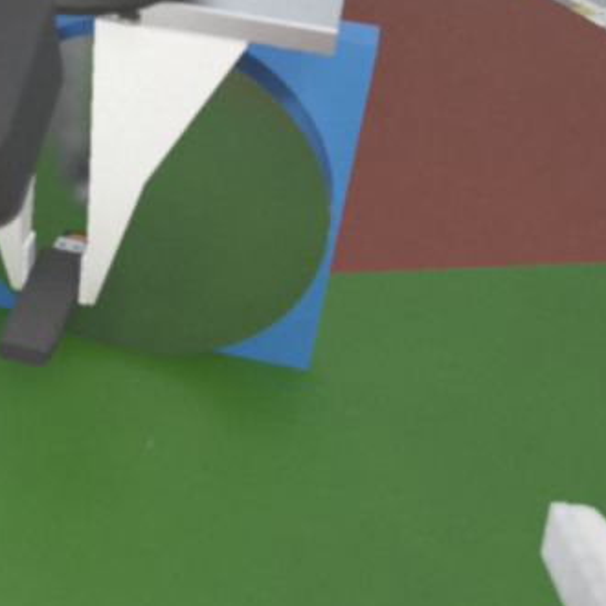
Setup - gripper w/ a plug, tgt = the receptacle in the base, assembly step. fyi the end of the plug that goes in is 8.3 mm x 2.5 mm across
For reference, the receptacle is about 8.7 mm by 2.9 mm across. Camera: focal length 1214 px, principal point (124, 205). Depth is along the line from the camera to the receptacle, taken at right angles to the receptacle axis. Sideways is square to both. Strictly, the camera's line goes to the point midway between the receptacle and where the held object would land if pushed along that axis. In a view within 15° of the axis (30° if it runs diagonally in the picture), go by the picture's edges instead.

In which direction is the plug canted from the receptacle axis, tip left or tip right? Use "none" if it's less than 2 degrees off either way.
none
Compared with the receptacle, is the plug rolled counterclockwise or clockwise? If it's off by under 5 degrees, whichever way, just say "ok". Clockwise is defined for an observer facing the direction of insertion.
ok
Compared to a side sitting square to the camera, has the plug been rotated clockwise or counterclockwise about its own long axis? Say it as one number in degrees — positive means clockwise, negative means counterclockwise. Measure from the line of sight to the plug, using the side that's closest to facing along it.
-16.4
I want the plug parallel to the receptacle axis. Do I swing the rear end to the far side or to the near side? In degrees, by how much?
0.0 degrees
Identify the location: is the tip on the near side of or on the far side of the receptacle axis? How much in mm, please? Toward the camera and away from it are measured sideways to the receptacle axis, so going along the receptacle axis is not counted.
5.7 mm to the near side
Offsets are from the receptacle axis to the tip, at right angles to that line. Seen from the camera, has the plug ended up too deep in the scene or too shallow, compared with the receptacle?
Too shallow
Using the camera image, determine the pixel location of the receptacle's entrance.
(81, 239)
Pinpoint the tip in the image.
(72, 242)
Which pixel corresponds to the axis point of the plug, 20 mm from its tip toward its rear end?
(52, 287)
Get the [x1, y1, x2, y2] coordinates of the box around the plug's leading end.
[57, 236, 87, 248]
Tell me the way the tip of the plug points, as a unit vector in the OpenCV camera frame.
[0.22, -0.55, 0.80]
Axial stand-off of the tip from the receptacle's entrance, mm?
9.5 mm
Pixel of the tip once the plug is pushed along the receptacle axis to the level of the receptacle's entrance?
(81, 222)
